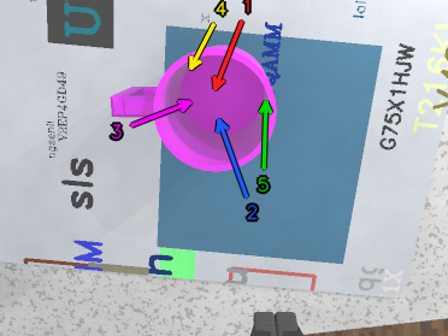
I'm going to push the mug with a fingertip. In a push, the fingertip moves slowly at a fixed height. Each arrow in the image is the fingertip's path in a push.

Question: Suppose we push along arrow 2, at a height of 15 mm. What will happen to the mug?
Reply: It slides along with almost no turn.
